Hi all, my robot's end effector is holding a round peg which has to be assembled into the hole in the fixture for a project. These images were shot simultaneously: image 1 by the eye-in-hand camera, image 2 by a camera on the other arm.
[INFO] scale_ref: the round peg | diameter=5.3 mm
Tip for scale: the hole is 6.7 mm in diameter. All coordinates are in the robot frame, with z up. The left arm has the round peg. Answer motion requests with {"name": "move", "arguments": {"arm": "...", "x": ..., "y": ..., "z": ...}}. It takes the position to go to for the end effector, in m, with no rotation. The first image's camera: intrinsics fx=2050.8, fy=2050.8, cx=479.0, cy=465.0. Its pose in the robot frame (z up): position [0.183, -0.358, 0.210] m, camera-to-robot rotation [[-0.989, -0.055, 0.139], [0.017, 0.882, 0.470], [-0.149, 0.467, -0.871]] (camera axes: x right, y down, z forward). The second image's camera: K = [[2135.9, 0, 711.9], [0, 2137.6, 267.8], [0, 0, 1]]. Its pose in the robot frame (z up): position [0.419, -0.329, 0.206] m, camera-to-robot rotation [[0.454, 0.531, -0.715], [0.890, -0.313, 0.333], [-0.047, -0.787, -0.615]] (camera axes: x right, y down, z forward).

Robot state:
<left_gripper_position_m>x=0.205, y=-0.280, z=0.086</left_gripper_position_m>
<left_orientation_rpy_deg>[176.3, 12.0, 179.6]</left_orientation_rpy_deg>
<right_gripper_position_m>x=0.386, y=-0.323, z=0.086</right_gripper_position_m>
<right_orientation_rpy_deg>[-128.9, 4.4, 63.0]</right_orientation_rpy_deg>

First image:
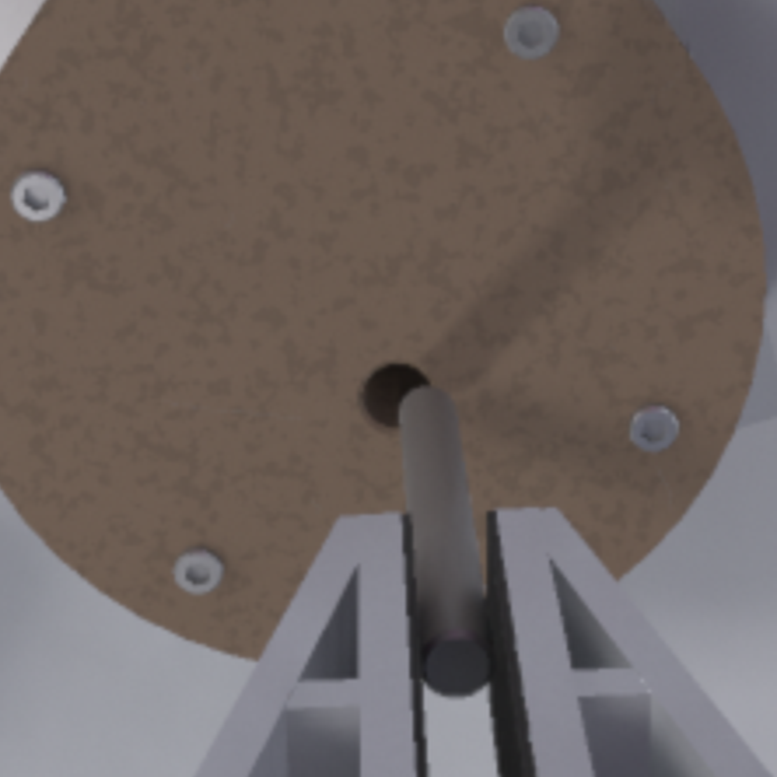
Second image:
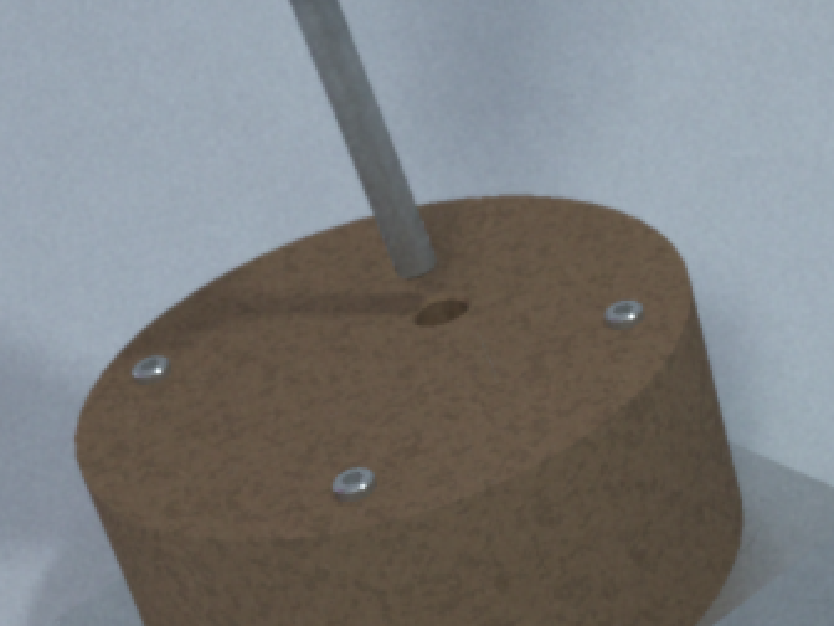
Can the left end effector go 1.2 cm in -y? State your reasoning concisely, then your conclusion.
Now at x=0.205, y=-0.280, z=0.086
Move by x=0.000, y=-0.012, z=0.000
x: 0.205 + 0.000 = 0.205
y: -0.280 - 0.012 = -0.292
z: 0.086 + 0.000 = 0.086
Final answer: {"name": "move", "arguments": {"arm": "left", "x": 0.205, "y": -0.292, "z": 0.086}}
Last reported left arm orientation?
[176.3, 12.0, 179.6]
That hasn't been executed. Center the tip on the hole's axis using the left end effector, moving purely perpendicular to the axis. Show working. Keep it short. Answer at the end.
Now at x=0.205, y=-0.280, z=0.086
Move by x=0.003, y=0.001, z=0.001
x: 0.205 + 0.003 = 0.208
y: -0.280 + 0.001 = -0.279
z: 0.086 + 0.001 = 0.087
Final answer: {"name": "move", "arguments": {"arm": "left", "x": 0.208, "y": -0.279, "z": 0.087}}
